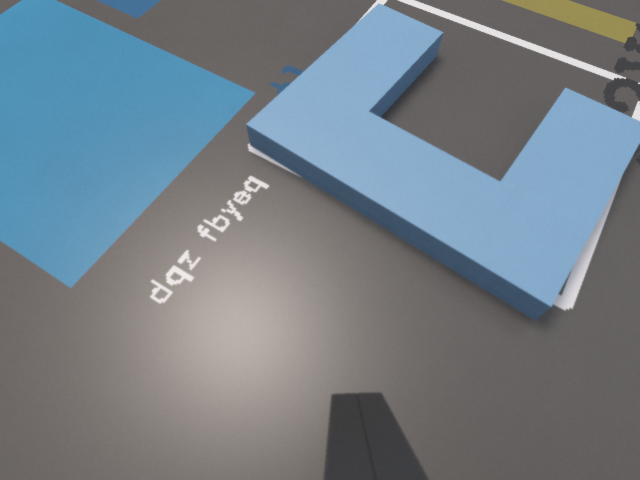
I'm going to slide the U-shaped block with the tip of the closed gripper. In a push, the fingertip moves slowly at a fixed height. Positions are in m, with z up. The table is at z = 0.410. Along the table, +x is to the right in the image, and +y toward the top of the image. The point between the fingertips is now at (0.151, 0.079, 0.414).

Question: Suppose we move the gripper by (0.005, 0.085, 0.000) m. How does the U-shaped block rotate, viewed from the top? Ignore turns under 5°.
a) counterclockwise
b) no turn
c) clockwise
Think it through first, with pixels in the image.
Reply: The push goes from (356, 399) to (361, 134).
In the image, it goes mostly up.
The center of mass is at (435, 146).
The push's line passes left of the center of mass.
Pushing up, left of the center of mass, turns it clockwise.
Answer: c
